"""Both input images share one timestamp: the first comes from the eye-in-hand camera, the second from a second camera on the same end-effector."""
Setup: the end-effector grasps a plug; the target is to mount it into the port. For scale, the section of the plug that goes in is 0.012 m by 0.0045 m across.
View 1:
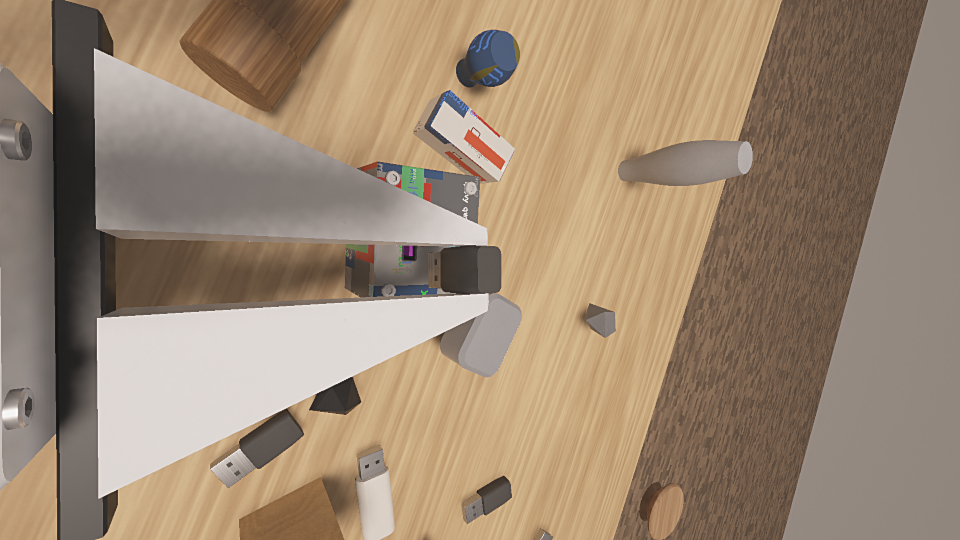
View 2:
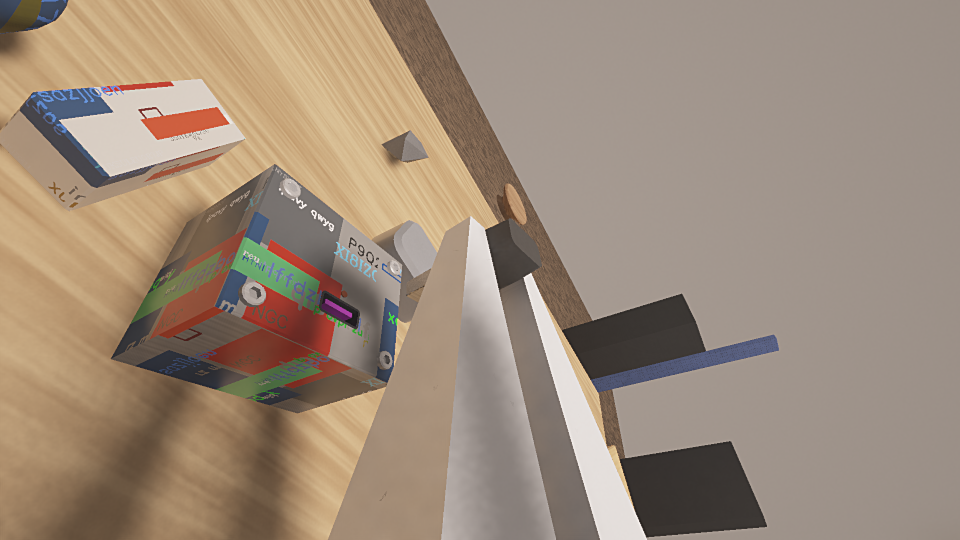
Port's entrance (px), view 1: (409, 243)
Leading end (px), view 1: (433, 270)
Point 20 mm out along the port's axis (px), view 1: (432, 247)
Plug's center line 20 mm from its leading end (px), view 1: (465, 269)
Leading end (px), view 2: (422, 298)
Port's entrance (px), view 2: (340, 310)
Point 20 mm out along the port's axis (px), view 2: (398, 286)
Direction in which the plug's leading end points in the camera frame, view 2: [-0.79, 0.42, 0.44]
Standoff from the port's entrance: 22 mm
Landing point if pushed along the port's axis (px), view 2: (360, 322)
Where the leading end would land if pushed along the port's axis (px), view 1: (408, 263)
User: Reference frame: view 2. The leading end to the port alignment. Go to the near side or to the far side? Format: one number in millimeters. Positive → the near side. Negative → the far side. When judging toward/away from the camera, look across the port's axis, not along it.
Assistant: 6
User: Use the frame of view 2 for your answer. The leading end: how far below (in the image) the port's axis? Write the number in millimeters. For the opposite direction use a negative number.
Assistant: 5
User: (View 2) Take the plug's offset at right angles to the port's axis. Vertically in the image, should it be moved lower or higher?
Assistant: Higher
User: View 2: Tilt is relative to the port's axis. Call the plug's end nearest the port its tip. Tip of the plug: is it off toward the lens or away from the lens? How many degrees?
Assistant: Away from the lens, 4.4°
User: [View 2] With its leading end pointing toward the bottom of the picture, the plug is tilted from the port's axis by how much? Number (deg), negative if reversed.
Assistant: 5.8
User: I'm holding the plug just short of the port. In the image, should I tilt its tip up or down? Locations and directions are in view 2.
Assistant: Up
